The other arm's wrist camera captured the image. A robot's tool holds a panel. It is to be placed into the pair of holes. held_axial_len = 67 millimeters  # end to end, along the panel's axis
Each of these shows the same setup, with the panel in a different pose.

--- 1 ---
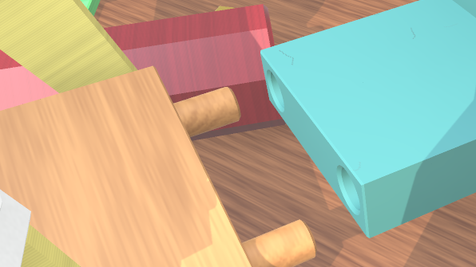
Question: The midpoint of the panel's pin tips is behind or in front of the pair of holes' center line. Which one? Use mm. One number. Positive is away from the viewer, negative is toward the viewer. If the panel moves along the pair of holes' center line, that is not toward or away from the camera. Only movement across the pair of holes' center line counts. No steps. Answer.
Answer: +3.2
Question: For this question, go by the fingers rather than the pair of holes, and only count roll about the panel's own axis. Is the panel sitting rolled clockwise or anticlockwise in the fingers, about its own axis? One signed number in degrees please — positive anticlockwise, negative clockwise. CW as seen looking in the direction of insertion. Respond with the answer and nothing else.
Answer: -14
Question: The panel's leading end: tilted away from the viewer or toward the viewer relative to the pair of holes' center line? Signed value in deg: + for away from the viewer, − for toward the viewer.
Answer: +2
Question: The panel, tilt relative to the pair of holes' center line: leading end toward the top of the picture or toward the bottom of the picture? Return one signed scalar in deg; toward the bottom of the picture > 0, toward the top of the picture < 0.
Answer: 0
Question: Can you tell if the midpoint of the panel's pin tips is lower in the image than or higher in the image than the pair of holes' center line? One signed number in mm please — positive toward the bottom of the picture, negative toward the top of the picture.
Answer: +3.1
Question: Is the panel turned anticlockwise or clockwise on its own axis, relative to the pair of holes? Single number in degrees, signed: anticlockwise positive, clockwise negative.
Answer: -15
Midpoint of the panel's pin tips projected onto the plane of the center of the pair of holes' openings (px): [310, 150]
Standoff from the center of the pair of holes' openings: 9.5 mm

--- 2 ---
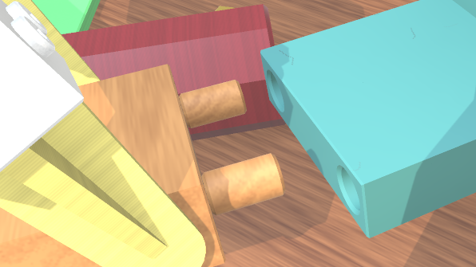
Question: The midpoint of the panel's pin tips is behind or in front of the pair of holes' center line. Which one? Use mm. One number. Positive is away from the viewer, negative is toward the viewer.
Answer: +0.3
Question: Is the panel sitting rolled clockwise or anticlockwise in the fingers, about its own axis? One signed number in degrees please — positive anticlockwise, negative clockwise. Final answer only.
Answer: 0
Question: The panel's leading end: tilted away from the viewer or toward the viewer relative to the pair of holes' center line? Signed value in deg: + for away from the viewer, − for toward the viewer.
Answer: -5
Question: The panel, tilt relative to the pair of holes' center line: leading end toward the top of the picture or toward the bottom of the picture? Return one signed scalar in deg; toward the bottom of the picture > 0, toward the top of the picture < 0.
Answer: +4
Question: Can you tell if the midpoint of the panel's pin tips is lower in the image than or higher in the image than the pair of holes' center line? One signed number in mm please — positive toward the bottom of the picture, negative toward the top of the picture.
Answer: -4.7
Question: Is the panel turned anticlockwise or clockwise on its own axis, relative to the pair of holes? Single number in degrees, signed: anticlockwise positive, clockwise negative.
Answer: +11
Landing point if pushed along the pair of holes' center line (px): [300, 115]
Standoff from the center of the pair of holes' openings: 9.5 mm

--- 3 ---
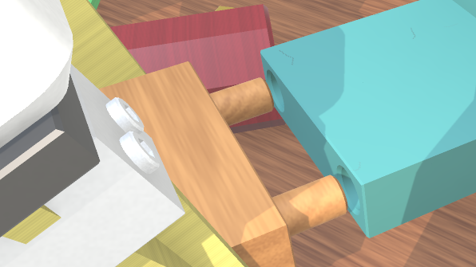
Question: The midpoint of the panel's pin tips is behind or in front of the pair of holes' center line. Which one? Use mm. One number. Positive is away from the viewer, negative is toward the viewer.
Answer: 0.0
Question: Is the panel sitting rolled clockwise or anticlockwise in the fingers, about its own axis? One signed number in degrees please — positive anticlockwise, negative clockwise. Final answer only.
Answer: 0
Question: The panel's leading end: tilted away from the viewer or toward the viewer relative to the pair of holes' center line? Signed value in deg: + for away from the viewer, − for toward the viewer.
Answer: 0
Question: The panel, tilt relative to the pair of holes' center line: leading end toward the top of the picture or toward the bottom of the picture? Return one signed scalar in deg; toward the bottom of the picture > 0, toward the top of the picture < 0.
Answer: 0
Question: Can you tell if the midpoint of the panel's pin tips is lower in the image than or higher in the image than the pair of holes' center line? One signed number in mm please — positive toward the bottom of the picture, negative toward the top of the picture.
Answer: 0.0
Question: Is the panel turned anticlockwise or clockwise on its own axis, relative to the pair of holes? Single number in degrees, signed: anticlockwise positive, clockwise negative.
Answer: 0
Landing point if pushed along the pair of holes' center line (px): [308, 136]
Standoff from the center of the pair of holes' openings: 1.8 mm

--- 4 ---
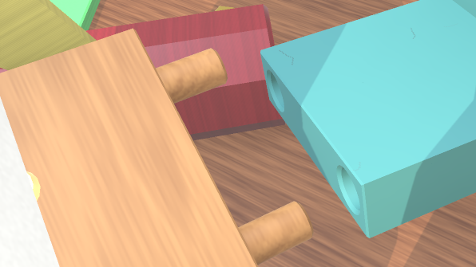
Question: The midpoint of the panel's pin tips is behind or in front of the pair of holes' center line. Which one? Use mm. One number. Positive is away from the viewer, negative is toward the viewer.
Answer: -0.6
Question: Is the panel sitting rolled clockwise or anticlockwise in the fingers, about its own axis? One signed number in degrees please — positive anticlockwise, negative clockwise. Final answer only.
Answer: 0
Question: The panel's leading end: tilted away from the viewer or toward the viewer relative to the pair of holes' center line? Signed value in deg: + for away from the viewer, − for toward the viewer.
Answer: +3
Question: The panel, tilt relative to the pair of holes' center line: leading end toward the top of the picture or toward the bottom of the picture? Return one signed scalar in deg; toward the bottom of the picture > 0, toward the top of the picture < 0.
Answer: -3
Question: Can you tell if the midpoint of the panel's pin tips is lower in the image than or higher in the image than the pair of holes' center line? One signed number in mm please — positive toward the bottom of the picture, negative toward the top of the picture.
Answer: -2.9
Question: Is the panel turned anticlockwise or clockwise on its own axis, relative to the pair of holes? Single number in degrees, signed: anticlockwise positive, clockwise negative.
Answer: -29
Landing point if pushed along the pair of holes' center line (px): [304, 123]
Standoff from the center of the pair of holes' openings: 9.9 mm

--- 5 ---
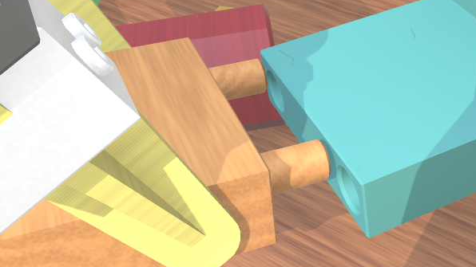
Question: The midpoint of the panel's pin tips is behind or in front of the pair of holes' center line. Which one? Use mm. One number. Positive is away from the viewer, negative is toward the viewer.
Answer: +3.6
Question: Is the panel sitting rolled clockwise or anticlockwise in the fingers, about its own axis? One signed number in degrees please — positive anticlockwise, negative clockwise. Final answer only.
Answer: 0
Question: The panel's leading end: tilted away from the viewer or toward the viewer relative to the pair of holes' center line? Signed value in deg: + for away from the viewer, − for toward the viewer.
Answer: +2
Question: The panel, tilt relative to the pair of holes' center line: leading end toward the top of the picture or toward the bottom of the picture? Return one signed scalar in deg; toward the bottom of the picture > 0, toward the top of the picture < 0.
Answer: +6
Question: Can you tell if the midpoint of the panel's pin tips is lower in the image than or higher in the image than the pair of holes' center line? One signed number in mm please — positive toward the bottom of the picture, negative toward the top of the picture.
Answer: -6.1
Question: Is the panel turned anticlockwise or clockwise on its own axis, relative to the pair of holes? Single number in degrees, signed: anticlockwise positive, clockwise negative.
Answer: +4
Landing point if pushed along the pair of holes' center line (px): [295, 111]
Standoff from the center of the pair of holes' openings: 1.1 mm

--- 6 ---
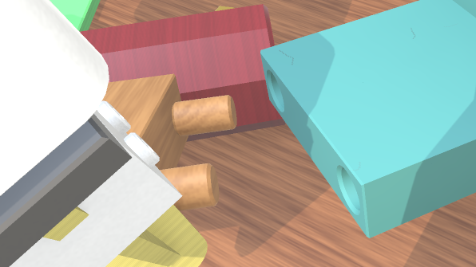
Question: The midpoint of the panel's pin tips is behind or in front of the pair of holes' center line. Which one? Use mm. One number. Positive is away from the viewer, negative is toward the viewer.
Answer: +5.9
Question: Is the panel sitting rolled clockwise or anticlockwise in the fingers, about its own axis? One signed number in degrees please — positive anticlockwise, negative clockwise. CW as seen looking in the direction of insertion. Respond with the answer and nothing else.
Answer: +29
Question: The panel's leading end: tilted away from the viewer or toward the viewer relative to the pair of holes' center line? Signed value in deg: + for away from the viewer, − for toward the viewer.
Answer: -17
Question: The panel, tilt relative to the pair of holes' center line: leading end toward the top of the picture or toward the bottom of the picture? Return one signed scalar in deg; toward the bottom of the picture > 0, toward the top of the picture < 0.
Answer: +12
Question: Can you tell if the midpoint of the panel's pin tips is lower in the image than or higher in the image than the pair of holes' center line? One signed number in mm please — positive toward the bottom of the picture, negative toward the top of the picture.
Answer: -4.6
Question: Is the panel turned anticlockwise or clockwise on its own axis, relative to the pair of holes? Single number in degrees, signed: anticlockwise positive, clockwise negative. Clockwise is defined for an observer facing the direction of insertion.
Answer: +17
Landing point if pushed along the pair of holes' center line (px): [295, 118]
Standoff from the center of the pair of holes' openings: 16.3 mm

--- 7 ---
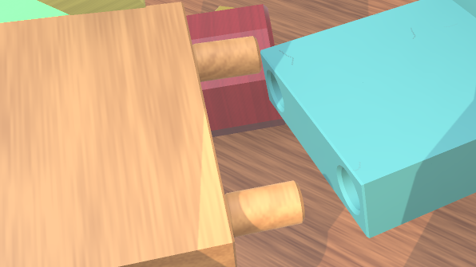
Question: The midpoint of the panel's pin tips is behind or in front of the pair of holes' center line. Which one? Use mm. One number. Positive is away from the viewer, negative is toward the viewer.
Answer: -5.6
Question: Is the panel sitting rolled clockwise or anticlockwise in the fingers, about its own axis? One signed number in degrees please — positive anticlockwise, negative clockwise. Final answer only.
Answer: +18
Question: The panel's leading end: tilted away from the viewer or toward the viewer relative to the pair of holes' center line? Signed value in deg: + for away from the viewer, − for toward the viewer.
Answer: -4
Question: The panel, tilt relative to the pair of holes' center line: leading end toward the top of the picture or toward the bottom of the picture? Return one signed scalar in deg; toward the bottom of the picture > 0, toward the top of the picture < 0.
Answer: +10
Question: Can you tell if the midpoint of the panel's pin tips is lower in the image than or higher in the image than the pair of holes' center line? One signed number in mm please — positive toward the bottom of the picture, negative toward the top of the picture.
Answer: -4.9
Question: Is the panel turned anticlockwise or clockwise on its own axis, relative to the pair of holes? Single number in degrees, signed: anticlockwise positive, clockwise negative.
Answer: -16
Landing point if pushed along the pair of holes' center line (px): [306, 112]
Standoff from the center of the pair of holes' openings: 6.4 mm

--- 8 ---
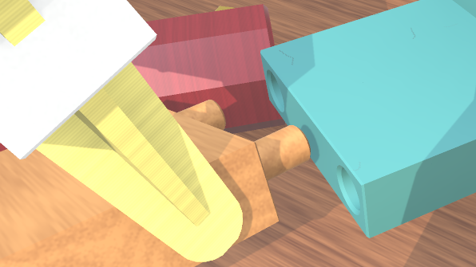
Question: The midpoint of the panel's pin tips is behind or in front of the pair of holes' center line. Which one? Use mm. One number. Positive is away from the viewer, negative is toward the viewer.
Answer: +12.5
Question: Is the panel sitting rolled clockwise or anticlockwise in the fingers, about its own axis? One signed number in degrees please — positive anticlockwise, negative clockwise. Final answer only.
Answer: 0
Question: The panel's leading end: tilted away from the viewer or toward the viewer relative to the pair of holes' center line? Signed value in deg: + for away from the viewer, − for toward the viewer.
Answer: +12
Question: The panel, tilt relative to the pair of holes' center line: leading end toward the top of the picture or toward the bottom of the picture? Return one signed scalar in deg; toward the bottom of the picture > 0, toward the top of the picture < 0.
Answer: -5
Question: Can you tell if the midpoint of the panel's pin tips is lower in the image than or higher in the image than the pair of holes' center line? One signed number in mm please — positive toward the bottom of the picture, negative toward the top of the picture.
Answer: -5.9
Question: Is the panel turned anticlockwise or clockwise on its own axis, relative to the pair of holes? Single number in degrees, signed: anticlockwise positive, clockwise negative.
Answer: +19
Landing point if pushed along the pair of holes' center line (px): [287, 115]
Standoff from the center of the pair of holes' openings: 7.7 mm
